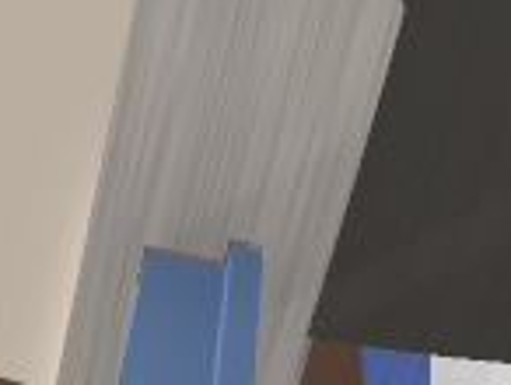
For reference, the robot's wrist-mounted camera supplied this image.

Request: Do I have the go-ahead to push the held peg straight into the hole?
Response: Yes. It's lined up and straight, so guide it straight in.

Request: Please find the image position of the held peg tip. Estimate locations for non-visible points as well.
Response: [196, 278]

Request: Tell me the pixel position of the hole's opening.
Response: [197, 277]

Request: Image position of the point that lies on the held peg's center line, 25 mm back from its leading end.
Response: [182, 370]

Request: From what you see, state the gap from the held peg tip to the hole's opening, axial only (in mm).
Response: 0.2 mm

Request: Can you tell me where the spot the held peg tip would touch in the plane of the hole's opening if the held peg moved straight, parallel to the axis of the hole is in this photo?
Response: [197, 277]
